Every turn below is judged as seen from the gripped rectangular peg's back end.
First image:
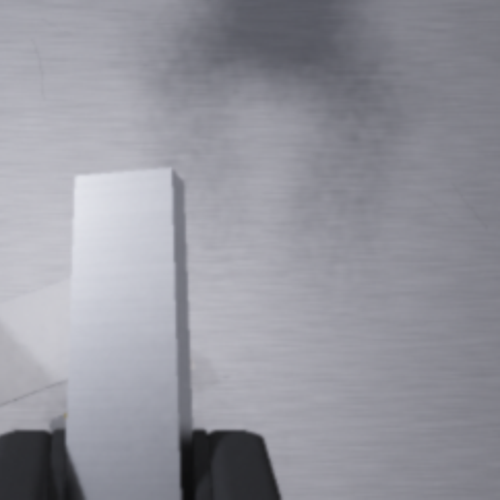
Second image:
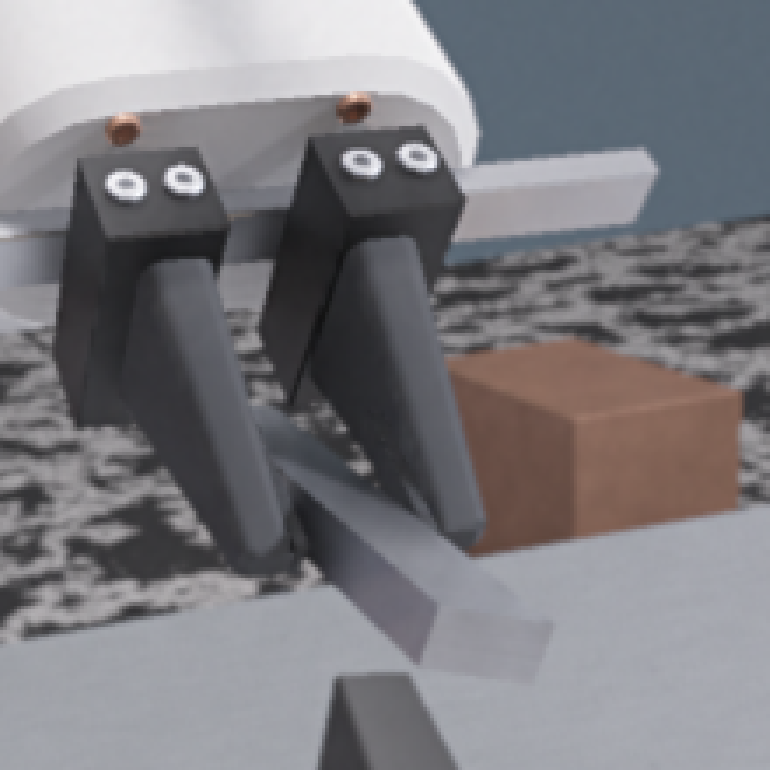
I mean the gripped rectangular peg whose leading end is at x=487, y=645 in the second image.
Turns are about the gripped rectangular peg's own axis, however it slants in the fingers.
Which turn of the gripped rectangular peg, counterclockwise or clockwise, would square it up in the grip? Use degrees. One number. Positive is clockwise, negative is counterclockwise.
17.1
